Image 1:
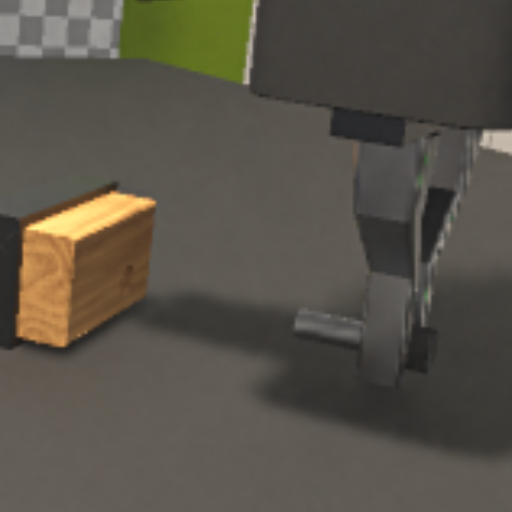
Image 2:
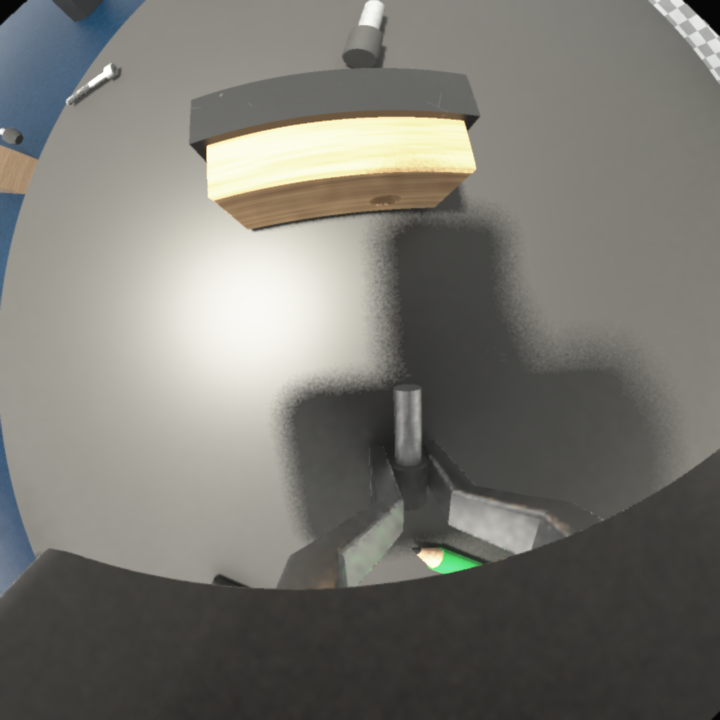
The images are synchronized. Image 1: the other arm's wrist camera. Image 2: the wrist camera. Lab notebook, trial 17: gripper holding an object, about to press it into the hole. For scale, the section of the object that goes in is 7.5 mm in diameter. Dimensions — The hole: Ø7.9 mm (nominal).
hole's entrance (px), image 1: x=127, y=279
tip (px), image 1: x=298, y=322
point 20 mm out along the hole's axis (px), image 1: x=196, y=294
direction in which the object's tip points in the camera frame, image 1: [-0.92, -0.22, 0.33]
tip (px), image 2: x=407, y=387
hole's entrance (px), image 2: x=385, y=200
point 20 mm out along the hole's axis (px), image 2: x=396, y=277
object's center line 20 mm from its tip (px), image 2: x=408, y=455
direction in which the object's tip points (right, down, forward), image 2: [-0.07, -0.98, -0.20]
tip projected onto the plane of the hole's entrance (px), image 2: x=384, y=202
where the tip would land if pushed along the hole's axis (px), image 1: x=126, y=285
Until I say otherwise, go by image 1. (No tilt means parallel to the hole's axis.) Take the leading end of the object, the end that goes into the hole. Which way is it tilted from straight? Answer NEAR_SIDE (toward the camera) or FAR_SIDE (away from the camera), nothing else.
FAR_SIDE
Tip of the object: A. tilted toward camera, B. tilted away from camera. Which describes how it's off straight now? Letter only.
B
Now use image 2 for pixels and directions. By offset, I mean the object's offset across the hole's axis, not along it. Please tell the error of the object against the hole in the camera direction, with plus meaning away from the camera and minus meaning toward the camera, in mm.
+1.7 mm
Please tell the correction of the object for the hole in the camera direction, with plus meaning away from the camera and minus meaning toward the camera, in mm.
-1.7 mm
